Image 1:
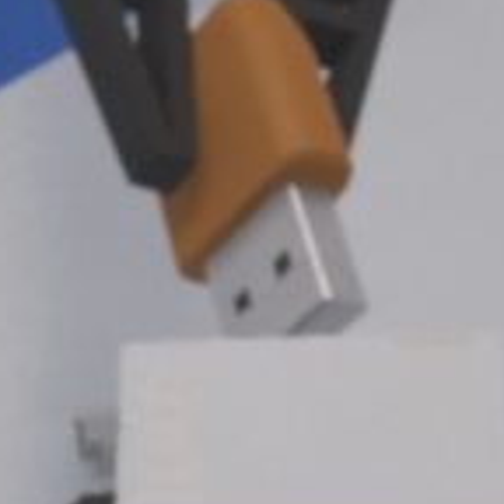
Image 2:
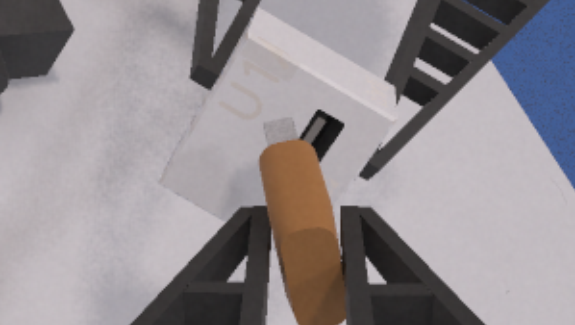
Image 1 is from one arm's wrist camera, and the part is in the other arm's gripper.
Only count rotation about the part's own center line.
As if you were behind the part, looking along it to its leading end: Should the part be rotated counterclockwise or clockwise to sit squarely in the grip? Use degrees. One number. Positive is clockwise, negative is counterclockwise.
8.8

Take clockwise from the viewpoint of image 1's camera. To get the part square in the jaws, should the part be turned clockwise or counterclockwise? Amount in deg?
8.8° counterclockwise

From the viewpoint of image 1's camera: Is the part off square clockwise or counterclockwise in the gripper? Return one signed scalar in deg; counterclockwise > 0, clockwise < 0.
-8.8
